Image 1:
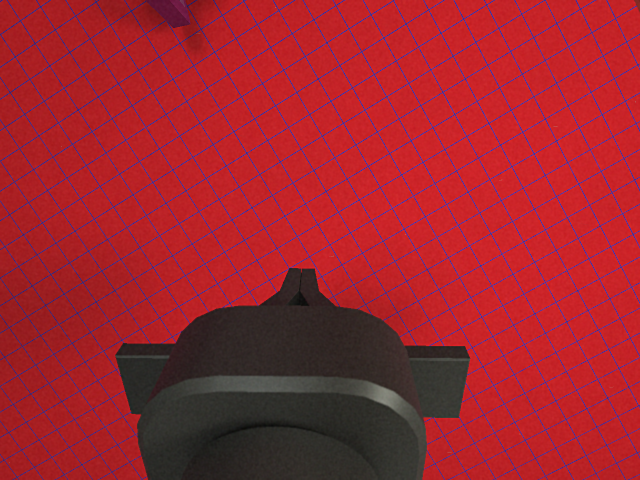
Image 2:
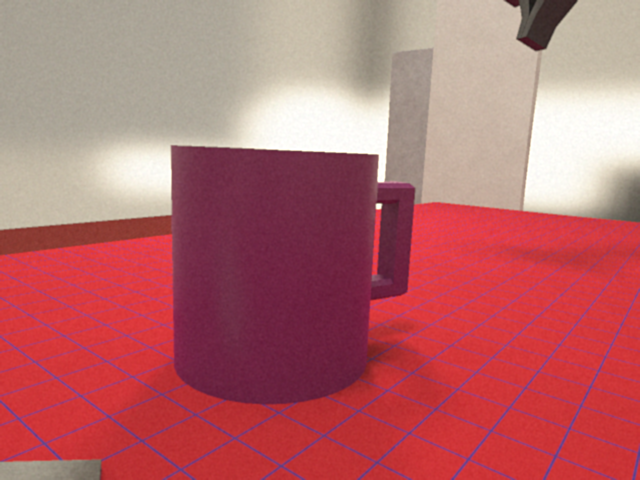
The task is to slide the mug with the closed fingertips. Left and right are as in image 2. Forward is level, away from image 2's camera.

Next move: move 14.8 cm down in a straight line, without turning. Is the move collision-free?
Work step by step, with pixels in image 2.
Path of the gripper's tip: (531, 44) to (507, 251)
Height above the table: 16.2 cm to 1.4 cm
Nothing is in the way.
Answer: Yes
